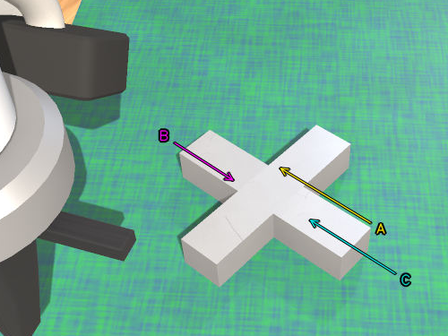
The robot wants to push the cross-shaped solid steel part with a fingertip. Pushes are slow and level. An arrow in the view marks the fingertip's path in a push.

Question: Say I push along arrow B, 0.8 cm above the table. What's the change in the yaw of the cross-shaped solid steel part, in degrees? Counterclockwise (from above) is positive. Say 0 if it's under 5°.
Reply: 0
